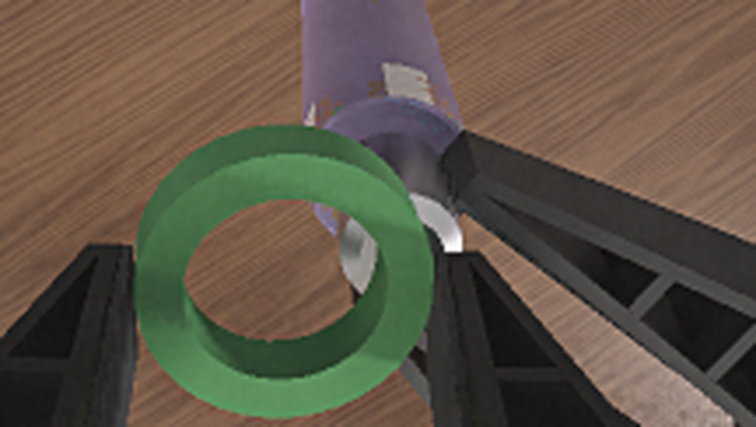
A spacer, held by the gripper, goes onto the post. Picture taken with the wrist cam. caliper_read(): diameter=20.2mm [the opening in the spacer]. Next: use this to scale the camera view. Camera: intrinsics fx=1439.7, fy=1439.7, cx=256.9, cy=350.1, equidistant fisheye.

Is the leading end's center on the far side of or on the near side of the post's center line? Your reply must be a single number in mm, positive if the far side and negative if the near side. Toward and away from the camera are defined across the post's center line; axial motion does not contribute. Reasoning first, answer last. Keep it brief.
Leading end at (278, 256), post at (402, 258)
Gap along the axis ≈ 1.8 mm
Pushed straight on, it lands at (278, 248)
Its miss has a component of 17.6 px to the near side
Scale that way ≈ 8.76 px/mm
Offset = 17.6 / 8.76 = 2.0 mm
So: -2.0
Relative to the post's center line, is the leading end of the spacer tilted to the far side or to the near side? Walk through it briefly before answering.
If it were straight, the spacer would be seen about 25° from end-on
It's seen about 29° from end-on
Its back end leans 29 - 25 = 4° to the far side, so its leading end points to the near side
So: Near side
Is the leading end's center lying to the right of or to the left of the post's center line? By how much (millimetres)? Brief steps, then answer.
Leading end at (278, 256), post at (402, 258)
Gap along the axis ≈ 1.8 mm
Pushed straight on, it lands at (278, 248)
Its miss has a component of 122.9 px left
Scale that way ≈ 9.69 px/mm
Offset = 122.9 / 9.69 = 12.7 mm
So: Left, 12.7 mm
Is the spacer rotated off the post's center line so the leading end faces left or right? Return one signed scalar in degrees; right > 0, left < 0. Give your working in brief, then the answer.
Leading end at (278, 256)
10 mm back along its center line: (288, 304)
If it were straight, that would be at (277, 300)
The difference has a component of 10.3 px right
At about 10.43 px/mm, that's 10.3 / 10.43 = 1.0 mm
Its back end leans asin(1.0 / 10) = 6° that way, so its leading end points left
So: -6
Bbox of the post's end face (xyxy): [359, 218, 445, 296]
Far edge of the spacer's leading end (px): (288, 376)
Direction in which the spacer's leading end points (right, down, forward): [-0.08, -0.53, 0.85]
